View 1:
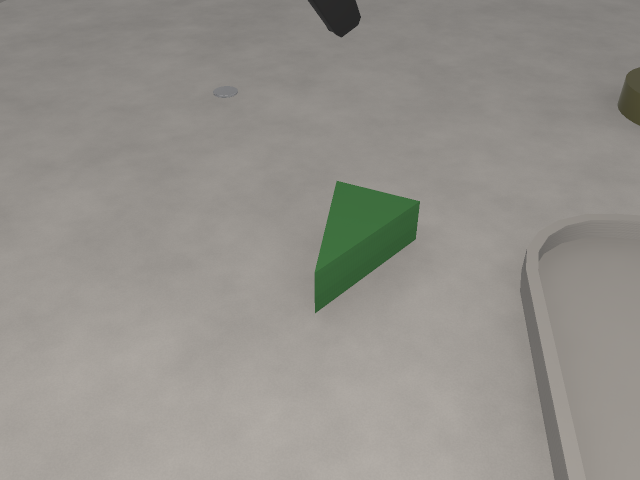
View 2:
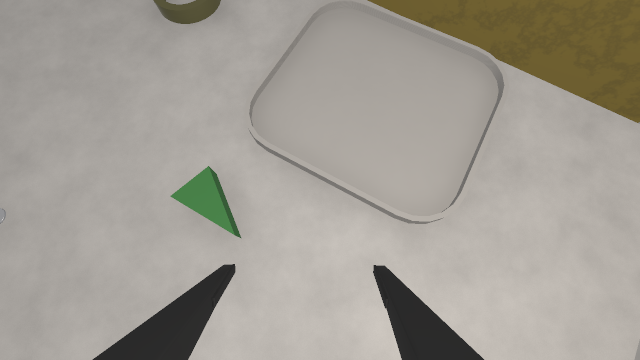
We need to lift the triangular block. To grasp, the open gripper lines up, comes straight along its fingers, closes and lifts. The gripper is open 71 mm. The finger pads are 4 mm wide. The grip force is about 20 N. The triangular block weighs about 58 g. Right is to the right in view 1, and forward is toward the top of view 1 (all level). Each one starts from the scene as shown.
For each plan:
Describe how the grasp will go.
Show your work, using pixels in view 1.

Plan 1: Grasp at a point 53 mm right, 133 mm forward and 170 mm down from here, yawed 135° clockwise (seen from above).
Open fingertips: (340, 224) and (461, 255)
Their height above the table: 19 mm
Way in: a finger hits the triangular block at (345, 206).
Answer: A finger hits the triangular block on the way in.

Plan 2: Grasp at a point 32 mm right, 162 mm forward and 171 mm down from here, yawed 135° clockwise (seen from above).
Open fingertips: (306, 198) and (416, 225)
Their height above the table: 19 mm
Way in: clear.
The fingers overlap it by 12 mm from their tips.
Width at the pads: 50 mm
Once gripped, the pads press on it about 20° from head-on.
Weight: about 58 g
Center of mass: (358, 234)
The pads can hold that.
Answer: It's held firmly, and lifts cleanly.

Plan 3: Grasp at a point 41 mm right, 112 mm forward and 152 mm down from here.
Open fingertips: (356, 200) and (416, 277)
Their height above the table: 38 mm
Way in: clear.
Between the pads: nothing. They close 10 mm short of it.
Answer: The fingers miss it, and close on air.

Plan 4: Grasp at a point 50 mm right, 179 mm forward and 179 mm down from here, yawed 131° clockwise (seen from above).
Open fingertips: (332, 196) and (441, 218)
Their height above the table: 11 mm
Way in: clear.
Between the pads: nothing. They close 7 mm to the side of it.
Answer: The fingers miss it, and close on air.
